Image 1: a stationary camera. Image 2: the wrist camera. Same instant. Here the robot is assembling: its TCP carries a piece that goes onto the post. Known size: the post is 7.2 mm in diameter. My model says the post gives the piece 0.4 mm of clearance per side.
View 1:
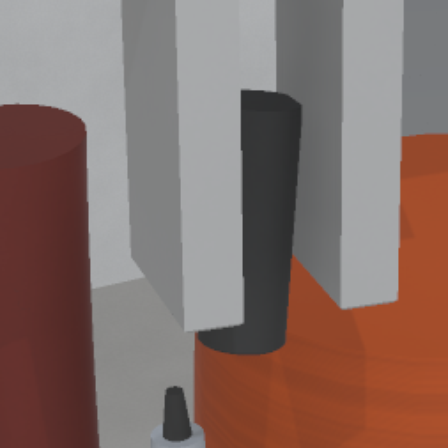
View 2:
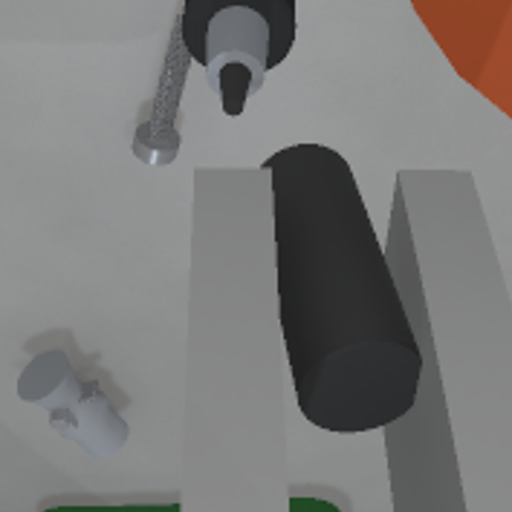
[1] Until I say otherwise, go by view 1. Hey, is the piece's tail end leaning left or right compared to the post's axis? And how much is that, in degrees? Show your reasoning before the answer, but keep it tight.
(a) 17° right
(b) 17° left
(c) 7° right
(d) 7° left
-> Leading end at [241, 340]
20 mm back along its center line: [252, 174]
If it were straight, that would be at [233, 184]
The difference has a component of 20.1 px right
At about 8.86 px/mm, that's 20.1 / 8.86 = 2.3 mm
Its tail end leans asin(2.3 / 20) = 7° that way, so its leading end points left
So: c

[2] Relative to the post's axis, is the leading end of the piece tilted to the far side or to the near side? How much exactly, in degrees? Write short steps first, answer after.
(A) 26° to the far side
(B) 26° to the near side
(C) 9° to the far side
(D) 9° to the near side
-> If it were straight, the piece would be seen about 62° from end-on
It's seen about 71° from end-on
Its tail end leans 71 - 62 = 9° to the far side, so its leading end points to the near side
So: D

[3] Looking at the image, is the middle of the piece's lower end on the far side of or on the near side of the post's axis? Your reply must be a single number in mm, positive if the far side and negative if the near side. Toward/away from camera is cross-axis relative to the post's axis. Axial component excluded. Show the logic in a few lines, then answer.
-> View 1: leading end at [241, 340], post at [174, 390]
View 2: leading end at [302, 185], post at [232, 107]
Let g be the gap along the axis, d the offset away from view 1's camera, and s the offset to the right in view 1
s ≈ 8.2 mm
In view 1 it looks 5.3 mm out along the axis: 0.87 g + 0.49 d - 0.01 s = 5.3
In view 2 it looks 7.4 mm out along the axis: 0.59 g - 0.79 d + 0.19 s = 7.4
Solving: g = 7.3 mm, d = -2.0 mm
So: -2.0

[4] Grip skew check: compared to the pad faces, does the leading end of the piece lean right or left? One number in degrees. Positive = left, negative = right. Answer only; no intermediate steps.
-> 6
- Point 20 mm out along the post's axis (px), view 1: [163, 239]
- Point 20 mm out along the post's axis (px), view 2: [223, 240]
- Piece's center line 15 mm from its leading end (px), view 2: [330, 279]
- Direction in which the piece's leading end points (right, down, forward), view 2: [-0.10, -0.53, 0.84]
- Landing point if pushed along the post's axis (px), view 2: [301, 141]
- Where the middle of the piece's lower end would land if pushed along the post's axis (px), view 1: [243, 394]

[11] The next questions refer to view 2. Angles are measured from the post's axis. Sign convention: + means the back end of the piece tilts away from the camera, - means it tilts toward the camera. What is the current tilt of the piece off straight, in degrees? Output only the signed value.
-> -6

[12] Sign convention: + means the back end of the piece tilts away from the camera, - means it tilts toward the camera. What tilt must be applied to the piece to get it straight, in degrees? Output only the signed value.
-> +6

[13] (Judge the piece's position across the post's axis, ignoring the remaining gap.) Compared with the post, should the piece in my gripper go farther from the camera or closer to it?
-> It should go closer to the camera.

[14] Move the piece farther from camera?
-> No
